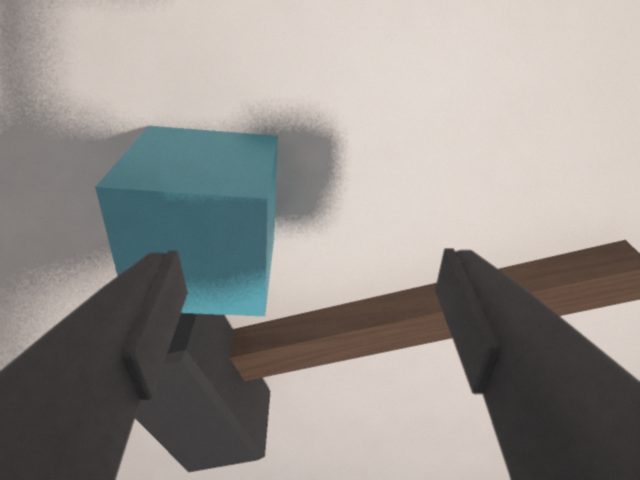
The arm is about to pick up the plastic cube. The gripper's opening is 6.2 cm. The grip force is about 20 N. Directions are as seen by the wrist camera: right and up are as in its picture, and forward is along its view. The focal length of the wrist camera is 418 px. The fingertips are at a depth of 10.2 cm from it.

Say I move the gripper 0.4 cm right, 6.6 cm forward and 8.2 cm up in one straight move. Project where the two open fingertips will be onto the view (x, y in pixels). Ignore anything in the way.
(248, 55) and (402, 55)

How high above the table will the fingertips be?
-0.6 cm

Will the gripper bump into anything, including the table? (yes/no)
yes

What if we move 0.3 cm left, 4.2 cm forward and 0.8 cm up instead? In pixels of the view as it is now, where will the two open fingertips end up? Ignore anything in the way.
(213, 238) and (394, 236)

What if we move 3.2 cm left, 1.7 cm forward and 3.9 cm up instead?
(91, 130) and (310, 130)

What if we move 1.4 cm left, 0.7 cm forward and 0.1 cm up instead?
(137, 267) and (376, 264)

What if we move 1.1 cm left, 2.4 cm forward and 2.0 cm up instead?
(173, 197) and (379, 195)

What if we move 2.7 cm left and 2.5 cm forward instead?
(122, 265) and (327, 263)

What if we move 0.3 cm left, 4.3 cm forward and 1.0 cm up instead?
(215, 232) and (394, 230)

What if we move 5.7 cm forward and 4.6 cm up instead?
(233, 137) and (396, 137)
